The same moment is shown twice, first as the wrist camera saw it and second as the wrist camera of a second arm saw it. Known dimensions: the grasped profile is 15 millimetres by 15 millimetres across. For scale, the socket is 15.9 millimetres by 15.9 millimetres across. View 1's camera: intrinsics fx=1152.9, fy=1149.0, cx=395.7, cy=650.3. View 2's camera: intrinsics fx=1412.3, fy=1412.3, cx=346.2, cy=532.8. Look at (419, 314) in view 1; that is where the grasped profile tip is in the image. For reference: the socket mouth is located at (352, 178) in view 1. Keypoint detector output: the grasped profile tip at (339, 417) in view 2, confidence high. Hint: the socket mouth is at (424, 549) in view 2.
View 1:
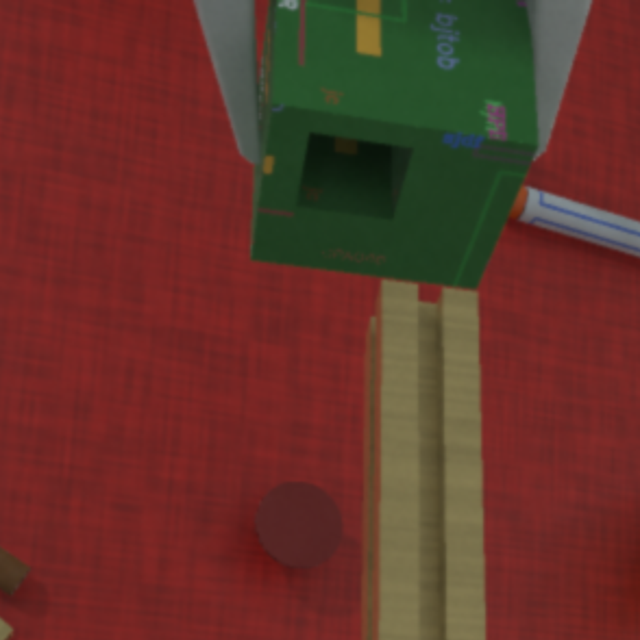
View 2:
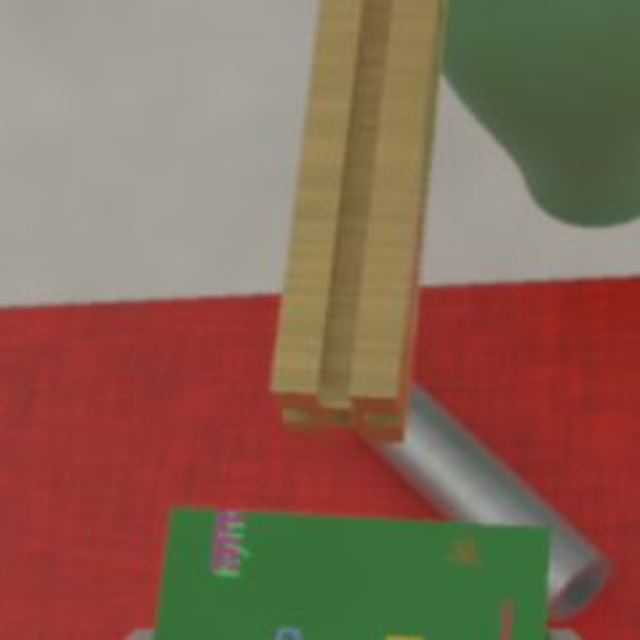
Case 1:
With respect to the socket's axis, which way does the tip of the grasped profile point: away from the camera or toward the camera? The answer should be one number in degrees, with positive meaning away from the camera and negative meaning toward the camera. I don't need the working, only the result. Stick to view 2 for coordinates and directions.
-1.4
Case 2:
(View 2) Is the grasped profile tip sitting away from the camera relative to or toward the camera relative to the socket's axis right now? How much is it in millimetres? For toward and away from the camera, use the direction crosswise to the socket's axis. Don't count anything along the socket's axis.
9 mm away
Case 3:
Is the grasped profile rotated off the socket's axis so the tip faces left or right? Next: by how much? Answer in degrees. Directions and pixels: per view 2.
0.7 degrees left
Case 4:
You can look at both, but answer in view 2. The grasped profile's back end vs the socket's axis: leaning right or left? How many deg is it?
0.7 degrees right
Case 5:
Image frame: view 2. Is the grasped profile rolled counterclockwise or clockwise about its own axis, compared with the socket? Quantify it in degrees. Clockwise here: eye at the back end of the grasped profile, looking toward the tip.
0.6 degrees counterclockwise
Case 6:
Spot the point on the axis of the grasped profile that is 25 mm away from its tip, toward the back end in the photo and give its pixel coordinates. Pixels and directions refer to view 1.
(420, 453)
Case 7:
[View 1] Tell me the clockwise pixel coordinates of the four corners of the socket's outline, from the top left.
(309, 132), (413, 148), (392, 220), (295, 206)
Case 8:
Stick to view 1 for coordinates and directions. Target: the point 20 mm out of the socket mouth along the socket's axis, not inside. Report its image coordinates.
(352, 283)
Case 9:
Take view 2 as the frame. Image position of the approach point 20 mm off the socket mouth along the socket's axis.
(437, 383)
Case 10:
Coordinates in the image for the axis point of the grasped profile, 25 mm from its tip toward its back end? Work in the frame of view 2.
(360, 234)
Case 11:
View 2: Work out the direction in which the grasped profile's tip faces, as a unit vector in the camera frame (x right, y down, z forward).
[-0.10, 0.96, -0.28]
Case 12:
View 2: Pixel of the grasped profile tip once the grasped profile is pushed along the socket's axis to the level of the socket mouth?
(325, 560)
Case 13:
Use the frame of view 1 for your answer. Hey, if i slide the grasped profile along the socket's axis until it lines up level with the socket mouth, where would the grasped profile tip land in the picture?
(418, 223)
